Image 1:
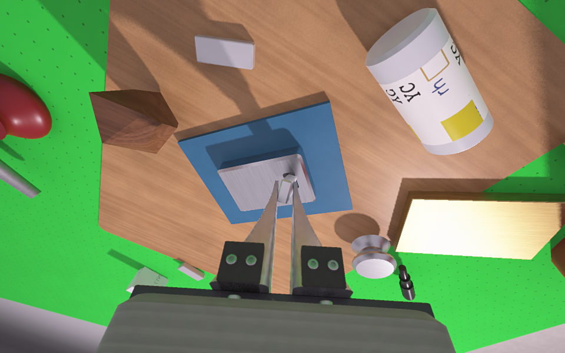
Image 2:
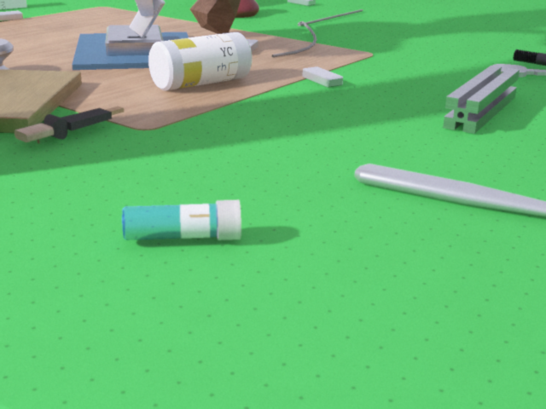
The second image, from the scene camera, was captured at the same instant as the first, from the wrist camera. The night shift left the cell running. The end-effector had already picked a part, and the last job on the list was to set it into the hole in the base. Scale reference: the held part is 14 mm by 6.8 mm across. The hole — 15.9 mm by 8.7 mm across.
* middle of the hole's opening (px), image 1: (291, 181)
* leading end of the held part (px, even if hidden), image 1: (290, 184)
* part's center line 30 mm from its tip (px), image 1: (285, 190)
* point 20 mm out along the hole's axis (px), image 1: (287, 200)
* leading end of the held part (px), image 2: (136, 32)
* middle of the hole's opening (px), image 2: (137, 37)
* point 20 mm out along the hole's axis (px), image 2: (135, 12)
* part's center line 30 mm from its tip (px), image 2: (154, 1)
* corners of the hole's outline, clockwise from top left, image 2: (127, 36), (146, 35), (147, 38), (127, 38)
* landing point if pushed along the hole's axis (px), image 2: (137, 37)
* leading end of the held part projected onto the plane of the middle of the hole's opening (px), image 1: (290, 181)
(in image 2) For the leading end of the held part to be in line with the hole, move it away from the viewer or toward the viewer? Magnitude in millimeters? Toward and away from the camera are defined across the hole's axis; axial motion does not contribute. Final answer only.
toward, 0.2 mm
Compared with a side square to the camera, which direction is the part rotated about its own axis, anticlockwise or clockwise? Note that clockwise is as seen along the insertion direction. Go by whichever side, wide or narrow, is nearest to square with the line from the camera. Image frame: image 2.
clockwise
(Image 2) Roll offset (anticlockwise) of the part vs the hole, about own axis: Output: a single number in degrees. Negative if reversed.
-29
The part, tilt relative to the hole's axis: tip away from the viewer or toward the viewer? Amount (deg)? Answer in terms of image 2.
away, 10 degrees
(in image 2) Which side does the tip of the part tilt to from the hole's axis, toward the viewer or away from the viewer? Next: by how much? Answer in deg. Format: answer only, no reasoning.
away, 10 degrees
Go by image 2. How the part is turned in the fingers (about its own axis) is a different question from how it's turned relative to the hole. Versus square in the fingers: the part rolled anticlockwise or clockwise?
clockwise
